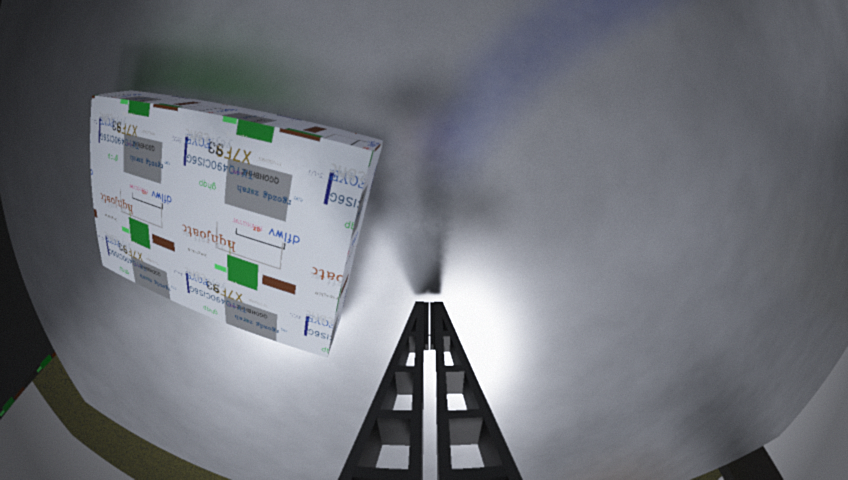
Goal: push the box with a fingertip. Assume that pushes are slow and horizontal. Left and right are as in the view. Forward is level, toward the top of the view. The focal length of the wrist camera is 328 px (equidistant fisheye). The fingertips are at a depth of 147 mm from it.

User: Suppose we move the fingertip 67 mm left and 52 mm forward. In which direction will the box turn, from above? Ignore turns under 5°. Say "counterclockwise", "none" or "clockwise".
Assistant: counterclockwise

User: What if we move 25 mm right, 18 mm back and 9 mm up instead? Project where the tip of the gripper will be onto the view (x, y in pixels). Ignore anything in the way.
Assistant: (483, 346)
